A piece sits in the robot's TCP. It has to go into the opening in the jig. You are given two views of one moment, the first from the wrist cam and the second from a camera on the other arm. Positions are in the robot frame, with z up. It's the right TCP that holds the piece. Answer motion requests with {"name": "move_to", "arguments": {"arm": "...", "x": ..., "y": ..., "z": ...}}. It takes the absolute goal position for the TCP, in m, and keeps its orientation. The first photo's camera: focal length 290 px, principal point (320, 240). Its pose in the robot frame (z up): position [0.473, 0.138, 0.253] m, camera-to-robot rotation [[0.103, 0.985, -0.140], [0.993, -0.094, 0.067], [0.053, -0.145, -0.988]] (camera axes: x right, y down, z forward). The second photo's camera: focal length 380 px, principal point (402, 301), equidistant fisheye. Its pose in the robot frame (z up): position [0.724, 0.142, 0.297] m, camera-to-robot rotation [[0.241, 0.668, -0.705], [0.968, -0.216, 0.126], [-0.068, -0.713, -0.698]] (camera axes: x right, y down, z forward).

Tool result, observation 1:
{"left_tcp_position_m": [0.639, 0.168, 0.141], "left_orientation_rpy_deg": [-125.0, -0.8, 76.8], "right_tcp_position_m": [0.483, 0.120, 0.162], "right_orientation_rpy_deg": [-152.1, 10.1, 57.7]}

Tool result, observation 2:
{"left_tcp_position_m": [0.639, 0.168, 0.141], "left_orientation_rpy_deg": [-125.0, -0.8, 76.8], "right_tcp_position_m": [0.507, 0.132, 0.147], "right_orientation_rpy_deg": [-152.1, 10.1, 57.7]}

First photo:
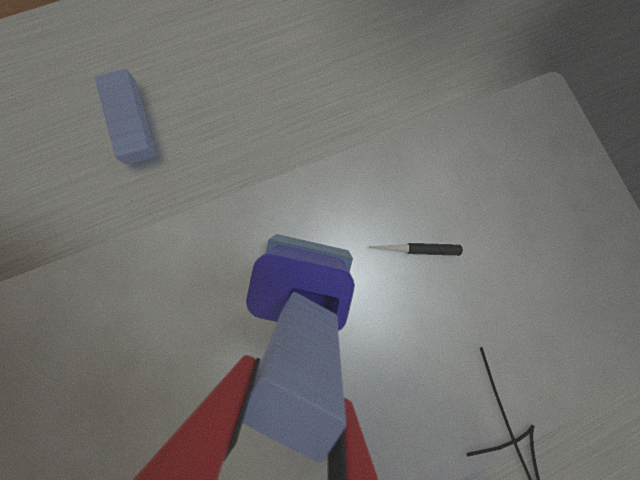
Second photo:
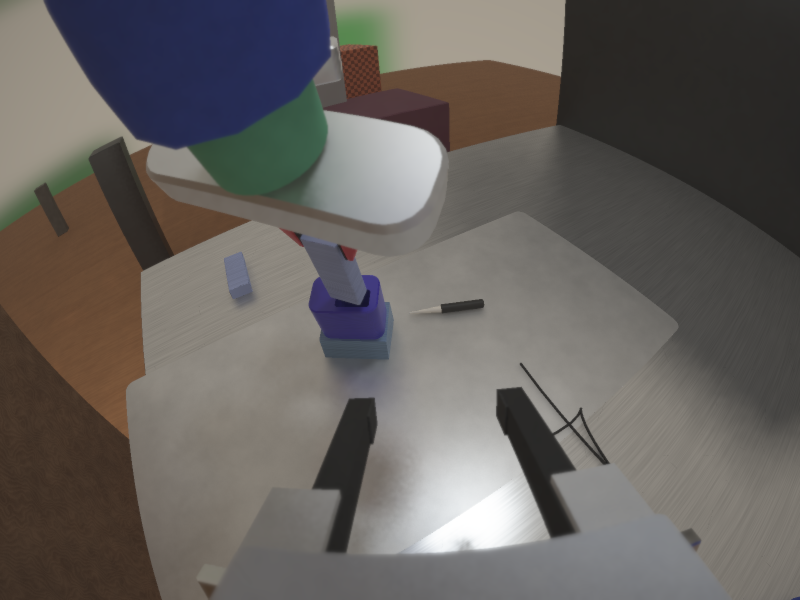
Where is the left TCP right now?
[0.639, 0.168, 0.141]

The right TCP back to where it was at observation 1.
{"name": "move_to", "arguments": {"arm": "right", "x": 0.483, "y": 0.120, "z": 0.162}}

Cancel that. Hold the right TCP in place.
{"name": "move_to", "arguments": {"arm": "right", "x": 0.507, "y": 0.132, "z": 0.147}}

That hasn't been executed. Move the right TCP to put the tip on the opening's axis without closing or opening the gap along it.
{"name": "move_to", "arguments": {"arm": "right", "x": 0.506, "y": 0.134, "z": 0.147}}
